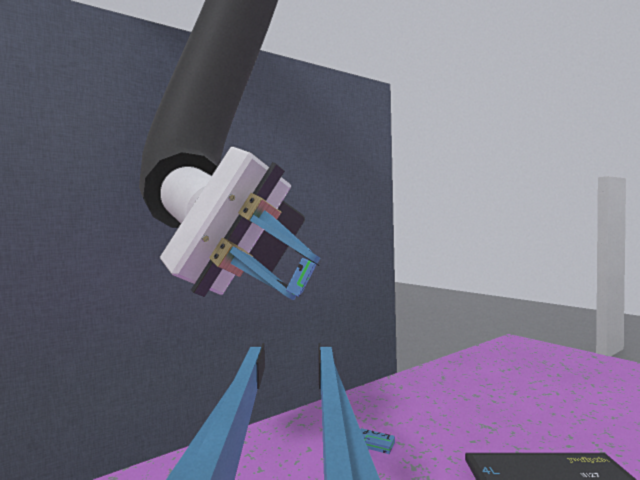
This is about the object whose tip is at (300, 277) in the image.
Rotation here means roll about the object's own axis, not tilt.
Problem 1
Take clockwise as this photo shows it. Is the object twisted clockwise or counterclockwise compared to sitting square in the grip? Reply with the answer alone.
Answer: Counterclockwise
